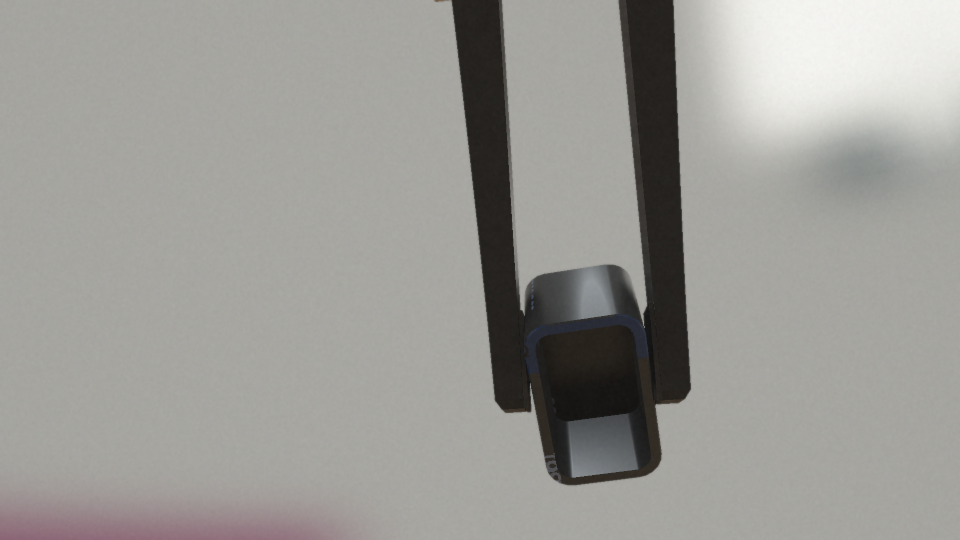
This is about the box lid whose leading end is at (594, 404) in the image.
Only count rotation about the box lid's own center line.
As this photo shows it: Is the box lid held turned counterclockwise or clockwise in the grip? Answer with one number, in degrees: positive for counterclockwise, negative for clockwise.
5.1
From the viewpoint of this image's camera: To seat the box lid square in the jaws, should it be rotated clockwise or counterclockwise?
clockwise
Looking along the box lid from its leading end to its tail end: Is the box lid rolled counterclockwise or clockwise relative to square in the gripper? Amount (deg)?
counterclockwise, 5.1°
